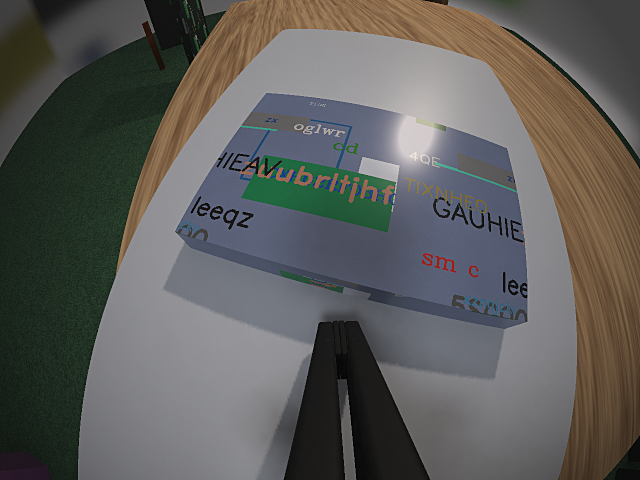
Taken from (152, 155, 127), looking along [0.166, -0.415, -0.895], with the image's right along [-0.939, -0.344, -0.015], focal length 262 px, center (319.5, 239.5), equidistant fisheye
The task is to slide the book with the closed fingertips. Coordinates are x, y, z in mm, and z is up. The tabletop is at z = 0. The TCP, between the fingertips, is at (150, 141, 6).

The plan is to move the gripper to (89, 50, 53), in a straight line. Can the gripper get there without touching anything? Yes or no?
No
